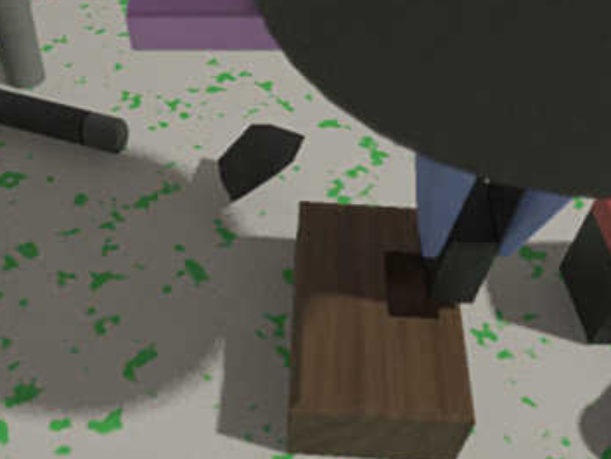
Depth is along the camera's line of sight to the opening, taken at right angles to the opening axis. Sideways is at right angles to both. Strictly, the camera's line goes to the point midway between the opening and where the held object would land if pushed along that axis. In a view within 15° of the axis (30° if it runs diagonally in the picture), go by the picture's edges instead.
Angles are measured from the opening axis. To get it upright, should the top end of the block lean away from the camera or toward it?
away

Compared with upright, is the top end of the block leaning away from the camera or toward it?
toward

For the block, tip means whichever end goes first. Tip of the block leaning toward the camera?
No

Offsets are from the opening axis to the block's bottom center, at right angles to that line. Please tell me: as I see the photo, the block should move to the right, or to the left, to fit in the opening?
To the left

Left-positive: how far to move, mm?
6.2 mm

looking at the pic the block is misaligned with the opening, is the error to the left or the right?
to the right

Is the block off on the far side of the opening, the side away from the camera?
Yes

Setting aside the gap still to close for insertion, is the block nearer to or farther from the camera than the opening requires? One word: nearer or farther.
farther

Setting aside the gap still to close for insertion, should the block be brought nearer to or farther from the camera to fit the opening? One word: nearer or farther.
nearer

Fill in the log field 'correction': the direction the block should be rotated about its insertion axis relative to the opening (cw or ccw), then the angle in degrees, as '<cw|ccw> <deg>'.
cw 3

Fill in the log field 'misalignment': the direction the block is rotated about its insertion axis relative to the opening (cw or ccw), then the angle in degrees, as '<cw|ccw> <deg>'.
ccw 3

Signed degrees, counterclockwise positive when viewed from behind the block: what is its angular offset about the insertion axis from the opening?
+3
